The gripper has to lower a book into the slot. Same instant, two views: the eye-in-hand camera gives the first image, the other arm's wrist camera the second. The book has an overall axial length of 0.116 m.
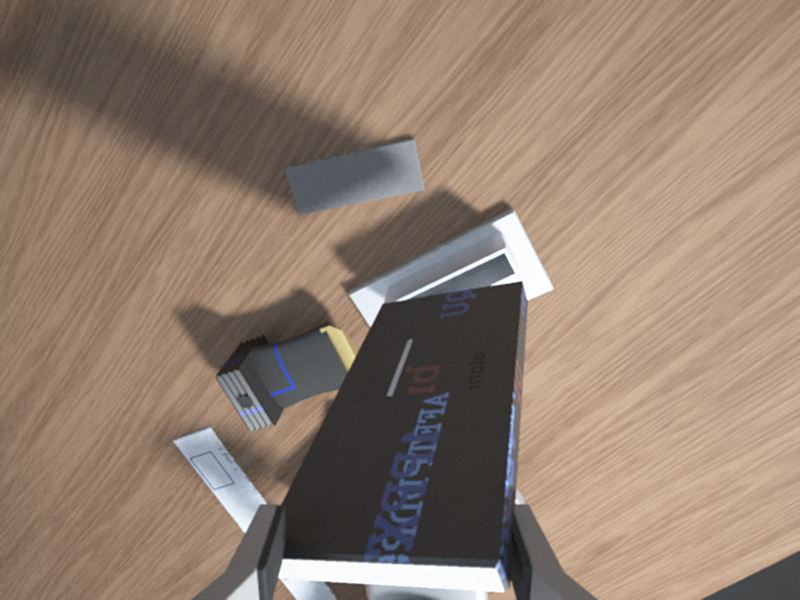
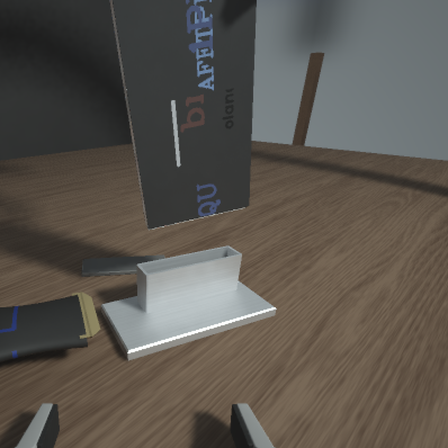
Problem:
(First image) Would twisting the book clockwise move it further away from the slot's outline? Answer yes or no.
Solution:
Yes
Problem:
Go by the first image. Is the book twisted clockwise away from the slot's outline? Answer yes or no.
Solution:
Yes
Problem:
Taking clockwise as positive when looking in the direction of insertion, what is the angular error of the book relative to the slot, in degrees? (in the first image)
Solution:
12°
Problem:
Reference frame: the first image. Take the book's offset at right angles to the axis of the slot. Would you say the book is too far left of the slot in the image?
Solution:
No
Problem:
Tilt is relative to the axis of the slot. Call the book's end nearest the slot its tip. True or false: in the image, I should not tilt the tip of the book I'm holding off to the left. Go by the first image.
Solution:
False
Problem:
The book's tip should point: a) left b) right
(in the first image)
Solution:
a
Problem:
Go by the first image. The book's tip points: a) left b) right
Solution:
b
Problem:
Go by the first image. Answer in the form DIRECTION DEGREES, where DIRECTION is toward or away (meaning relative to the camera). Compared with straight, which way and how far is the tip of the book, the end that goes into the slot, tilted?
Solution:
toward 7
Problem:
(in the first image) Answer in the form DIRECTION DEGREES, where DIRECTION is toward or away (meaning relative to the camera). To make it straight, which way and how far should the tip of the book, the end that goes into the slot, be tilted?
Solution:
away 7
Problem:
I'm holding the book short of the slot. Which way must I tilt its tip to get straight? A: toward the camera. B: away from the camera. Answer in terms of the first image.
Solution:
B
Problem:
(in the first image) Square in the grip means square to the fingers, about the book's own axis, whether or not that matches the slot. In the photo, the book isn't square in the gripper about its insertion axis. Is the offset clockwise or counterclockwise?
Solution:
Counterclockwise
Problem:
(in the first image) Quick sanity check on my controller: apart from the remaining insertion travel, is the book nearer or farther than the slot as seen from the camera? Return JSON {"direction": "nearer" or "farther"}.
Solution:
{"direction": "nearer"}
